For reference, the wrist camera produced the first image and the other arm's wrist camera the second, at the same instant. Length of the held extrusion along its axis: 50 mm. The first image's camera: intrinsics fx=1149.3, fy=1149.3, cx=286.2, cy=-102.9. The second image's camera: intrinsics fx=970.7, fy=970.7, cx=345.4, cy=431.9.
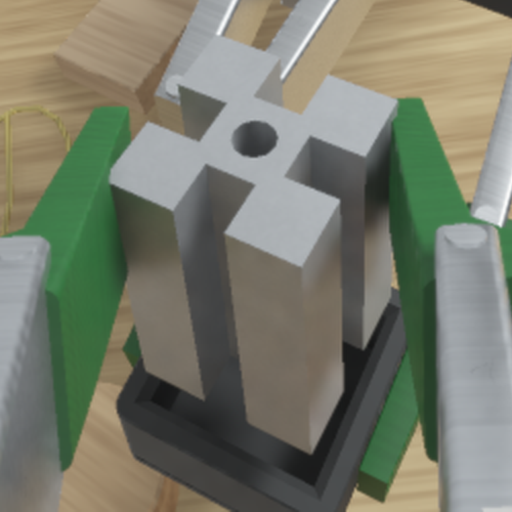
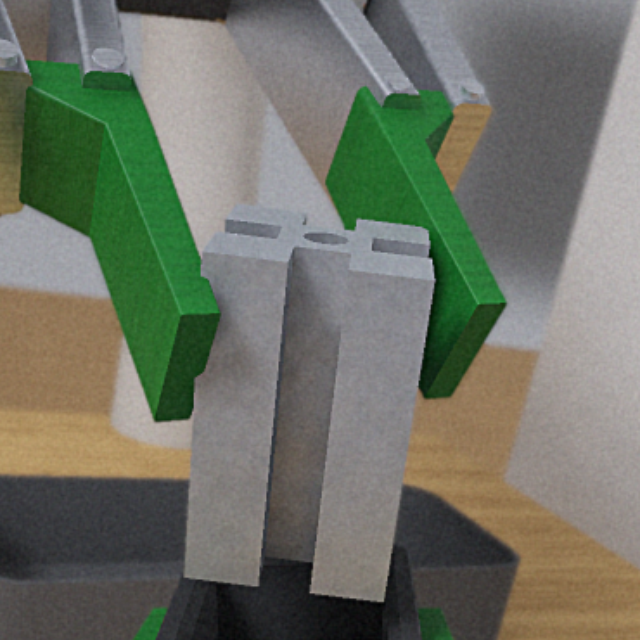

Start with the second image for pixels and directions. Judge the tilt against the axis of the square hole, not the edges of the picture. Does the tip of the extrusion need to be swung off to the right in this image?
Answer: Yes.
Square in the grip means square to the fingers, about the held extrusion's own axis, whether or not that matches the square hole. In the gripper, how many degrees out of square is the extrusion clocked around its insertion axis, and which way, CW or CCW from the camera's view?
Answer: 28° CW
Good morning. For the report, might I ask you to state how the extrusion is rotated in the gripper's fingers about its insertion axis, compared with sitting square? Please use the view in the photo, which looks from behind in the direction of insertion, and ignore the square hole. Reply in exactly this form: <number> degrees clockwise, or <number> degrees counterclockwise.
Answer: 28 degrees clockwise
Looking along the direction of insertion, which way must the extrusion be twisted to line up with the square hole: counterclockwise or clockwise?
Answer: counterclockwise
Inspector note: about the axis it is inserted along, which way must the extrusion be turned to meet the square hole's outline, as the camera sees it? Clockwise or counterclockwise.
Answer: counterclockwise
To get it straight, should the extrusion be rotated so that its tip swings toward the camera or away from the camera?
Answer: Toward the camera
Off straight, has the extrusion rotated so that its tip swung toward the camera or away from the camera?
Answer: Away from the camera
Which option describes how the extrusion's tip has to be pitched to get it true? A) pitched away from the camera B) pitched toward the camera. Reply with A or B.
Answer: B
